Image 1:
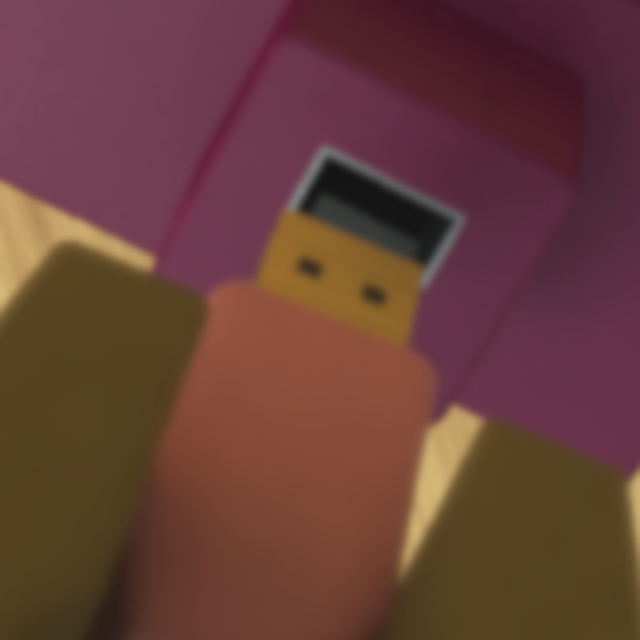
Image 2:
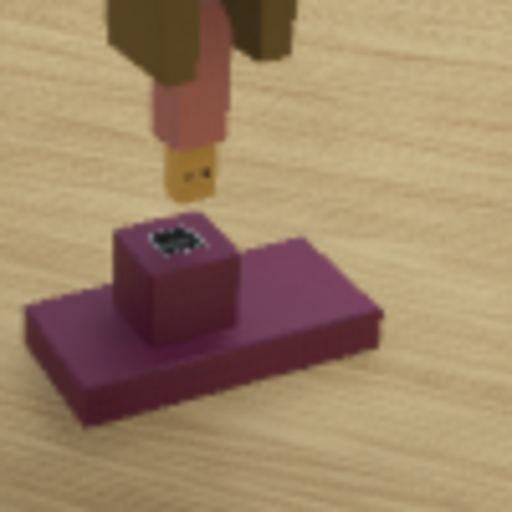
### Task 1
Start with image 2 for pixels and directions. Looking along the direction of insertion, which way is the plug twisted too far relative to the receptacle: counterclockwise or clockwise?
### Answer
counterclockwise
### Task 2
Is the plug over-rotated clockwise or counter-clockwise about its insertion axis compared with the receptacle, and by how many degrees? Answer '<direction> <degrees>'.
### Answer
counter-clockwise 4.1
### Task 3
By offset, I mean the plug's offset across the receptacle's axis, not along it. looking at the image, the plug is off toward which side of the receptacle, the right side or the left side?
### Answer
the right side
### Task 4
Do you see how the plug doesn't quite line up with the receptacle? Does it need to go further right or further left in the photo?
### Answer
It needs to go further left.
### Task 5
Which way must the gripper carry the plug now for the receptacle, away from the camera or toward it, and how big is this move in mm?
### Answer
Away from the camera, 0.7 mm.
